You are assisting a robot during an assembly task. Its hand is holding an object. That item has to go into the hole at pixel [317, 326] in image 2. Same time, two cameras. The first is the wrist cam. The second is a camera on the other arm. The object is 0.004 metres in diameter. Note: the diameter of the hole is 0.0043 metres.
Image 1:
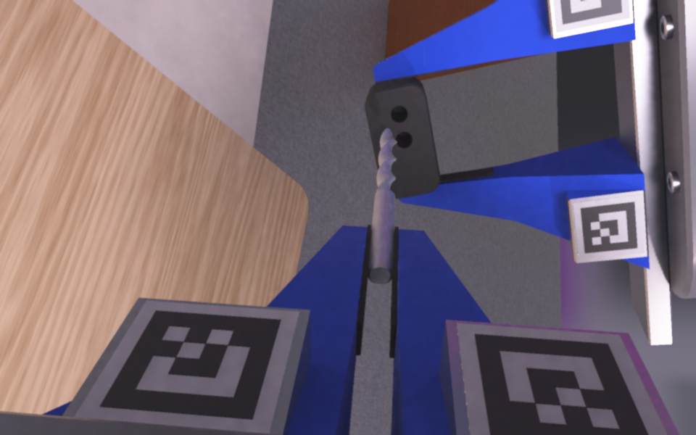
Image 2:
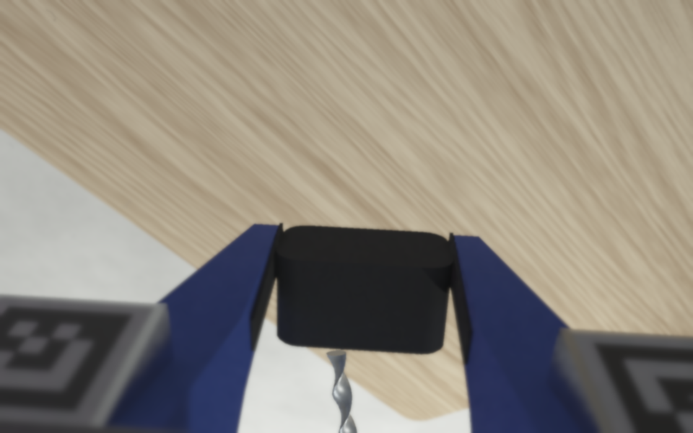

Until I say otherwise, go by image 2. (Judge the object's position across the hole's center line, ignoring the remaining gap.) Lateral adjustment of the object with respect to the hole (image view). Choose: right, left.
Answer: Left
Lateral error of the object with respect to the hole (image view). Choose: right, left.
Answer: Right
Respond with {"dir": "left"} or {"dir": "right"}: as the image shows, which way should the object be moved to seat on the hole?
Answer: {"dir": "left"}
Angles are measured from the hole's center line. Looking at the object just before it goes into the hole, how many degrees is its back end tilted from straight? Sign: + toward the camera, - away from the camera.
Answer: -1.8°
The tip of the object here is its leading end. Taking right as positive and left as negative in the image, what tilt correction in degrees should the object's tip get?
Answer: 8.9°
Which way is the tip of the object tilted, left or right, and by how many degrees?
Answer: Left, 8.9 degrees
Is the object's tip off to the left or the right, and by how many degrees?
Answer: The left, 8.9°
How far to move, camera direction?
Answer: 3.0 mm toward the camera.
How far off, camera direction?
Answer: 3.0 mm too far from the camera.
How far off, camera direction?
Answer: 3.0 mm too far from the camera.
